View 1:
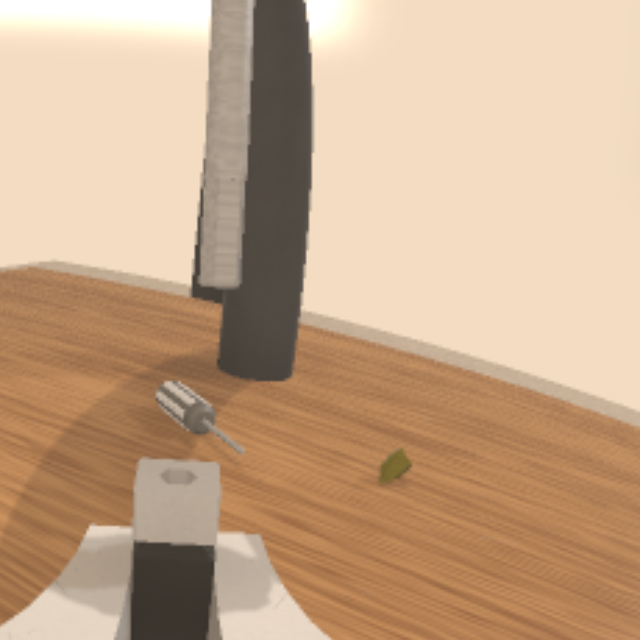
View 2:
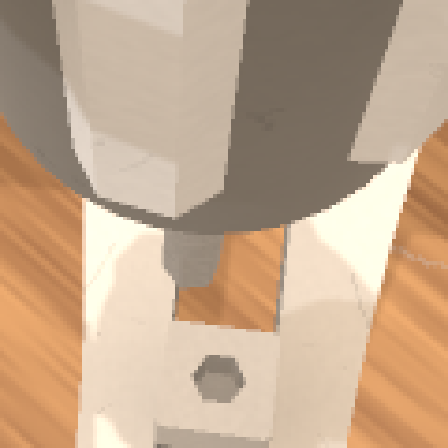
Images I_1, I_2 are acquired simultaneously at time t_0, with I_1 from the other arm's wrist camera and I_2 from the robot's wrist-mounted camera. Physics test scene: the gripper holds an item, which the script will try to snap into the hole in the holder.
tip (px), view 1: (219, 286)
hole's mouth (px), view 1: (178, 476)
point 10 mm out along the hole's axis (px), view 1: (183, 386)
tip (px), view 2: (191, 263)
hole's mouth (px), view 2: (218, 378)
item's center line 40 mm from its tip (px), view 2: (206, 84)
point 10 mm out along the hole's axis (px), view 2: (224, 338)
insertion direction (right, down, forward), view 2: [-0.02, 0.52, 0.85]
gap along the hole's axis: 20.5 mm
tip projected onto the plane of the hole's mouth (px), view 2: (184, 355)
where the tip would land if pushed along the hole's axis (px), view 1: (205, 484)

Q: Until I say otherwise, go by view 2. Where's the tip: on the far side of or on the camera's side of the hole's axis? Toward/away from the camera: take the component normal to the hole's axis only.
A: far side

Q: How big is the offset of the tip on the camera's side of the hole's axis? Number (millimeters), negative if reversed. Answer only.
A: -1.5

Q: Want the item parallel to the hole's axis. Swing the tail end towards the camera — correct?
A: no

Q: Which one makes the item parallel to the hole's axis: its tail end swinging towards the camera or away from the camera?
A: away

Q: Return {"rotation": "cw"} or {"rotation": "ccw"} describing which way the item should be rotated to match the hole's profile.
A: {"rotation": "cw"}

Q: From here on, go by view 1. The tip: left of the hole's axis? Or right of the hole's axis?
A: right

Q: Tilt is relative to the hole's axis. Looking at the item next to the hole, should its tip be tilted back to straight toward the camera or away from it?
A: Its tip should be tilted back away from the camera.

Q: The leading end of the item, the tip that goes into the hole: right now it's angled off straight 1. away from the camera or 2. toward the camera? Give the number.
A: 2
